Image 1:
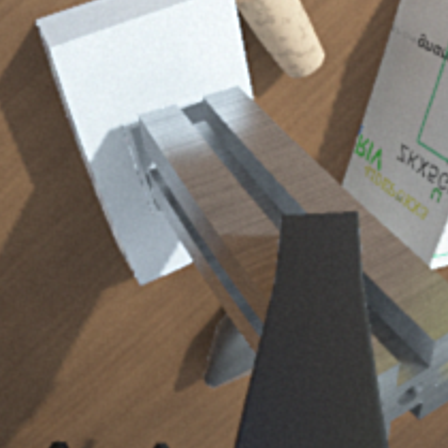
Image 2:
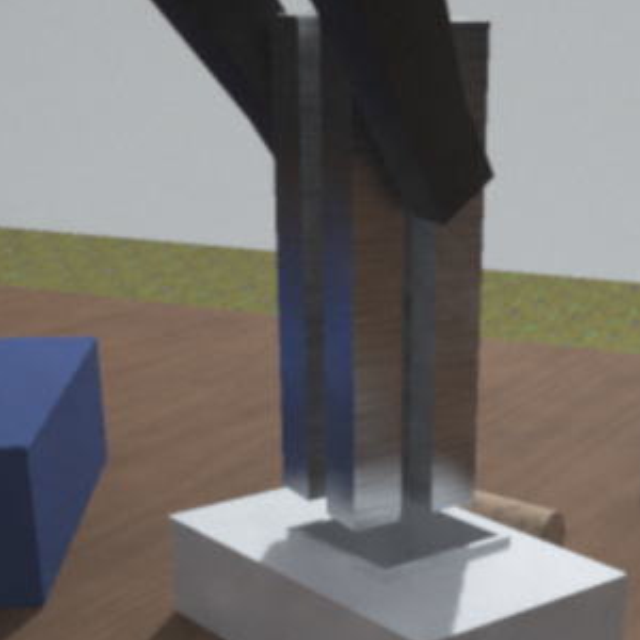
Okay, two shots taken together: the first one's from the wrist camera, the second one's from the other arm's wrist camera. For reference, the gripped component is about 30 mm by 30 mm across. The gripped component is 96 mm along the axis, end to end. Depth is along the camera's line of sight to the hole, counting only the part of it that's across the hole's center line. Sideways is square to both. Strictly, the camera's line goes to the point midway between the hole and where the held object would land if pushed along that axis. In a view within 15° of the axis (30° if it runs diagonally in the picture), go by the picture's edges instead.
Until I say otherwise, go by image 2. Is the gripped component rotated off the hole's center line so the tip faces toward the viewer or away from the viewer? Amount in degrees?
away, 3°
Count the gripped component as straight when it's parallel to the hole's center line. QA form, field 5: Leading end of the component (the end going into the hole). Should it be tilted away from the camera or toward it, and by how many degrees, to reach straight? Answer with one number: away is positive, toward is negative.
-3°
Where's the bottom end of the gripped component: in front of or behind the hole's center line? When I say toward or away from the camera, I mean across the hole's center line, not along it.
behind
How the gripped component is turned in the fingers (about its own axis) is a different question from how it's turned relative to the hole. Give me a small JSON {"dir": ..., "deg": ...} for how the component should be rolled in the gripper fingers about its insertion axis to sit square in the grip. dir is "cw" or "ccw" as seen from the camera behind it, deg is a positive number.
{"dir": "ccw", "deg": 5}
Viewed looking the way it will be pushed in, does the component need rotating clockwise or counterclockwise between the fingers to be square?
counterclockwise
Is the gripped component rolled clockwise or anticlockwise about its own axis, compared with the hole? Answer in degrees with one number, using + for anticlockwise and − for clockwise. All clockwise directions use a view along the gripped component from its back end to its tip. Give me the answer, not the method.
-5
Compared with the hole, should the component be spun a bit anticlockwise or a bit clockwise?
anticlockwise
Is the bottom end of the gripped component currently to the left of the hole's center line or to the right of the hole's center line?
left
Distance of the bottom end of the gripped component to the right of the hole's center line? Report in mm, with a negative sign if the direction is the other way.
-4.3
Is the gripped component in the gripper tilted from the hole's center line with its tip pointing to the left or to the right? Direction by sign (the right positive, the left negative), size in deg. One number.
-1
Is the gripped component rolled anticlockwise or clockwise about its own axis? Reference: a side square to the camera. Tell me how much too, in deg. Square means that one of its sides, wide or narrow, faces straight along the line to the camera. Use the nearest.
anticlockwise, 32°
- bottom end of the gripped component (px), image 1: (194, 143)
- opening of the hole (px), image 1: (190, 152)
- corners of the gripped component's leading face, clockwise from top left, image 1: (138, 114), (238, 85), (245, 167), (154, 199)
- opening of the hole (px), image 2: (398, 531)
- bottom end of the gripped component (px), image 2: (377, 493)
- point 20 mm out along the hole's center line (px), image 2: (397, 442)
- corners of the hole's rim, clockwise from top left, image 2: (296, 528), (409, 498), (500, 535), (385, 569)
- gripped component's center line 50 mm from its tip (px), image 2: (378, 263)
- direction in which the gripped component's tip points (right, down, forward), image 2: [-0.03, 0.91, 0.41]
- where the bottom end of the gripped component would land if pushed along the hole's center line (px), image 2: (378, 522)
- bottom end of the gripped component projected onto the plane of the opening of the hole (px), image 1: (185, 133)
